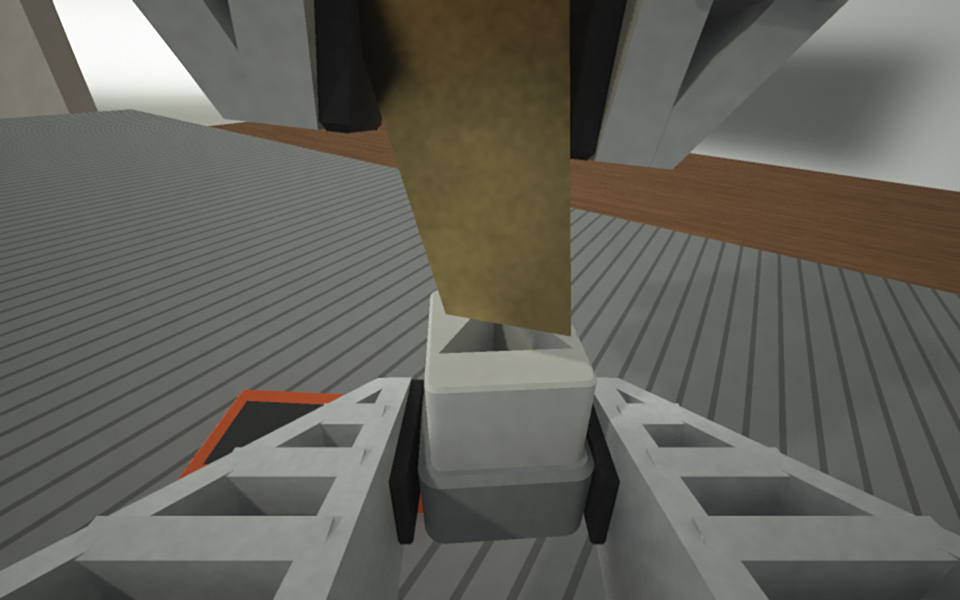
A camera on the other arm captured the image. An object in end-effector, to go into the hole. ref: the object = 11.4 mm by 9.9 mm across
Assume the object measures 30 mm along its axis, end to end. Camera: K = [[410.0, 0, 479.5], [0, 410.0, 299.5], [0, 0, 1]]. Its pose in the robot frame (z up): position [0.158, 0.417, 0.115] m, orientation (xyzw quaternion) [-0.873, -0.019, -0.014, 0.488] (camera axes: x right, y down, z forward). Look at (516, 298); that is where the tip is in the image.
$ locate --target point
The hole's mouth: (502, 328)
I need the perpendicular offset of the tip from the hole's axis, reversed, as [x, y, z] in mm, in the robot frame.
[-0.9, 5.5, 0.0]
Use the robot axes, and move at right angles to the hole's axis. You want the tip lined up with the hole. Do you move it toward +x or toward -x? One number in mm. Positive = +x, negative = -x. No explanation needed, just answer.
-1
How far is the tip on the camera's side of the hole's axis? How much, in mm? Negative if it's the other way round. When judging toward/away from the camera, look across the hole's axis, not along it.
+5
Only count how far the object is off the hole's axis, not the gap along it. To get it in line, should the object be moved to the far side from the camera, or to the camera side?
To the far side from the camera, 5 mm.
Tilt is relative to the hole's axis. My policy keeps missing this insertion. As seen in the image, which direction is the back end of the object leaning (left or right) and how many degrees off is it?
Left, 8 degrees
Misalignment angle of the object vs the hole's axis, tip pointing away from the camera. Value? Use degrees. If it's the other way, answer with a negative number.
+14
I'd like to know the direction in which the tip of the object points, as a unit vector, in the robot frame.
[0.20, 0.24, -0.95]
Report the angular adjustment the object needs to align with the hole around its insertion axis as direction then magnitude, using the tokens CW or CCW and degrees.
CCW 26
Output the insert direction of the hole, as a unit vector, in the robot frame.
[0.04, 0.00, -1.00]
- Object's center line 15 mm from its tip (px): (493, 137)
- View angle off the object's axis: 45 degrees
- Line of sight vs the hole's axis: 55 degrees
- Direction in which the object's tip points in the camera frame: [0.16, 0.70, 0.70]
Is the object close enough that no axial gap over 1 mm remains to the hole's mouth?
No
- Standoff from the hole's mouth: 7 mm
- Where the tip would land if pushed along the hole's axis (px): (512, 360)
